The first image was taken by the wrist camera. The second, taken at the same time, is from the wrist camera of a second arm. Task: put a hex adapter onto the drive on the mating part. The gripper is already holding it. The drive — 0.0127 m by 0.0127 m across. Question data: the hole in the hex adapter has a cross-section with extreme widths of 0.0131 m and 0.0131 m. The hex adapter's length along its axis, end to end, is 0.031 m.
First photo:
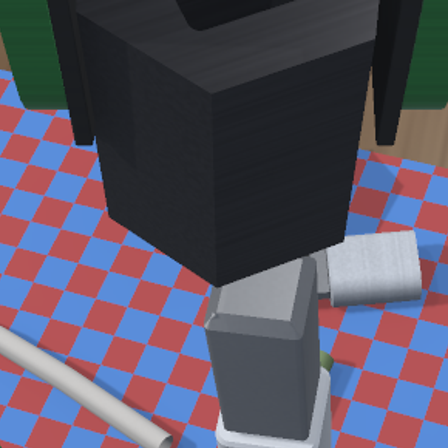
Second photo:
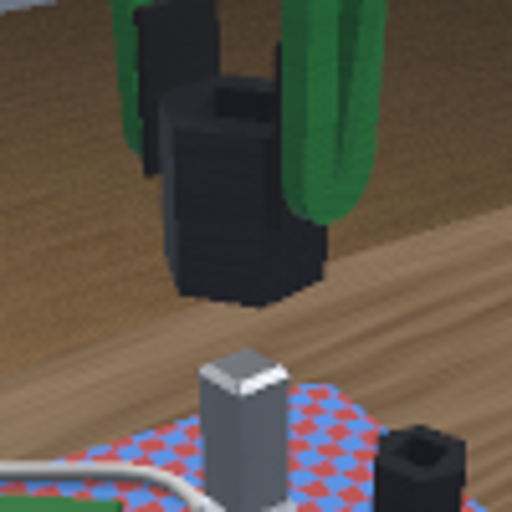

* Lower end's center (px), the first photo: [234, 175]
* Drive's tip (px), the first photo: [259, 285]
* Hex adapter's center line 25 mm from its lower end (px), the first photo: [234, 11]
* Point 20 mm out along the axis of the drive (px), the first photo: [248, 182]
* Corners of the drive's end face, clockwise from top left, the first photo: [226, 247], [307, 255], [294, 325], [210, 315]
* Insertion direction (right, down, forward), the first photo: [0.08, 0.45, 0.89]
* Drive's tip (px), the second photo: [243, 364]
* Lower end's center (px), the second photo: [243, 266]
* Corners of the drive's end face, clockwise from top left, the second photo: [203, 363], [248, 345], [284, 366], [239, 384]
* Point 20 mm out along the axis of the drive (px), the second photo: [241, 265]
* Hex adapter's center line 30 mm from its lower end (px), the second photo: [242, 112]
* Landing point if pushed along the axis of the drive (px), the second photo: [245, 357]
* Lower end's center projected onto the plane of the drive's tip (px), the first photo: [246, 270]
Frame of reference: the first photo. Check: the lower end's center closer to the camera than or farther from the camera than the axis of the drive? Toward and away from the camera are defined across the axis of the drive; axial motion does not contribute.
Farther
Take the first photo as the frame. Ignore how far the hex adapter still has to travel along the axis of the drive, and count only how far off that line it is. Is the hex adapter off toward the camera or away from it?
away
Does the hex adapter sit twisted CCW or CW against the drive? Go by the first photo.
It sits twisted 33.6° CCW.
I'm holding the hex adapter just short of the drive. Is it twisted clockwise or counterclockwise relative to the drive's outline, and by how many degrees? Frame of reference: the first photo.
Counterclockwise, 33.6 degrees.
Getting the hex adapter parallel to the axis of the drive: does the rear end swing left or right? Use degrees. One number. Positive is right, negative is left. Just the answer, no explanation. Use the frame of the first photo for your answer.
-4.4
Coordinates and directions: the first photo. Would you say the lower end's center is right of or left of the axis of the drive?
Left
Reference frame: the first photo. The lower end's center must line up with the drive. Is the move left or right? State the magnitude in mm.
Right, 1.5 mm
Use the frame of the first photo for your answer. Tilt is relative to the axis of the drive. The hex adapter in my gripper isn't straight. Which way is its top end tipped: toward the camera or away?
Toward the camera.
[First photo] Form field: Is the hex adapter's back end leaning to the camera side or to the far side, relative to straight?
The back end leans 3.9° to the camera side.
